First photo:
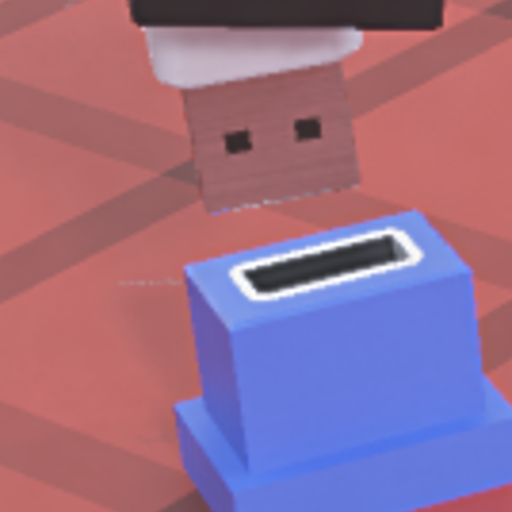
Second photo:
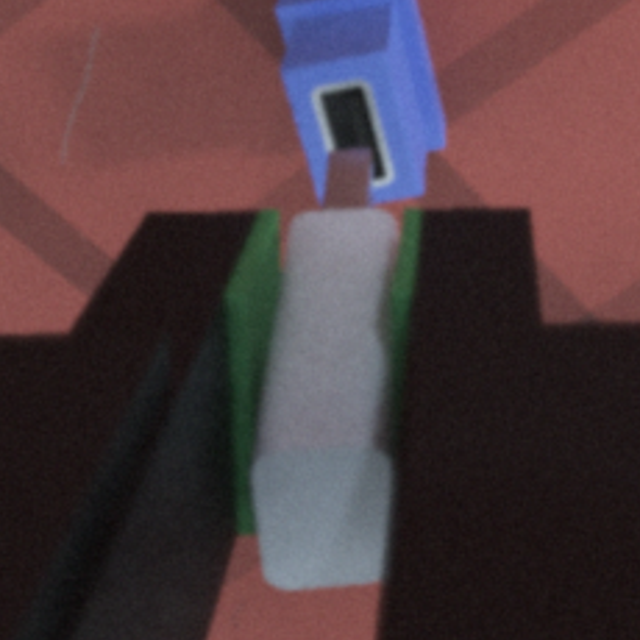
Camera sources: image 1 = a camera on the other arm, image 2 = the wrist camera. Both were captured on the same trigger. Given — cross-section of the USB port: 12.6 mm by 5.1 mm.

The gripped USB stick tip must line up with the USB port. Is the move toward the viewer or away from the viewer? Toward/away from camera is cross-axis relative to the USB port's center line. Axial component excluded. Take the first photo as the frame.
away
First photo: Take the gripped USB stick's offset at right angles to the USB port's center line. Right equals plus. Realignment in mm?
3 mm
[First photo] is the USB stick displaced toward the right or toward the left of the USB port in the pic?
toward the left
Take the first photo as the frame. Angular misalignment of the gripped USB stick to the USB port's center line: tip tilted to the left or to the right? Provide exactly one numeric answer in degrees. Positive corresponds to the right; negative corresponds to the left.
2
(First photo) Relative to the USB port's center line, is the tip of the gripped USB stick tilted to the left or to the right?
right
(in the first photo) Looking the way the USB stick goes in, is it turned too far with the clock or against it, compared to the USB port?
With it
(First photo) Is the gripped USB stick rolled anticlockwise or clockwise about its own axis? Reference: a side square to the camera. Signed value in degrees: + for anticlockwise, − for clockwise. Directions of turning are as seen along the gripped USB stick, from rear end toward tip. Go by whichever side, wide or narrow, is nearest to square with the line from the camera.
3
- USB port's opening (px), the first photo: [326, 265]
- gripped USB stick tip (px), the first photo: [281, 188]
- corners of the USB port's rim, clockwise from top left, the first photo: [239, 271], [392, 233], [413, 259], [259, 297]
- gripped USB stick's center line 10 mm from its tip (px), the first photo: [260, 71]
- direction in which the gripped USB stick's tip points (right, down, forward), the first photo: [0.05, 0.85, 0.52]
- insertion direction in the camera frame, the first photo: [0.02, 0.88, 0.48]
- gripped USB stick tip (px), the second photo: [352, 194]
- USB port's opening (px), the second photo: [353, 136]
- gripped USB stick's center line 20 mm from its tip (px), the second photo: [341, 329]
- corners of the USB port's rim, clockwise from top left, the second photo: [318, 93], [363, 85], [387, 178], [344, 185]
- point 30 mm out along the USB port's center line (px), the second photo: [322, 319]
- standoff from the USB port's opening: 7 mm
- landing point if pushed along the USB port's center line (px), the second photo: [358, 157]
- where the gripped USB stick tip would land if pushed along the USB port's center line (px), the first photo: [292, 272]
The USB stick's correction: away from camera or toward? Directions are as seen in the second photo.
Toward the camera.
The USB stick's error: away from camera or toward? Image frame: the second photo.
Away from the camera.
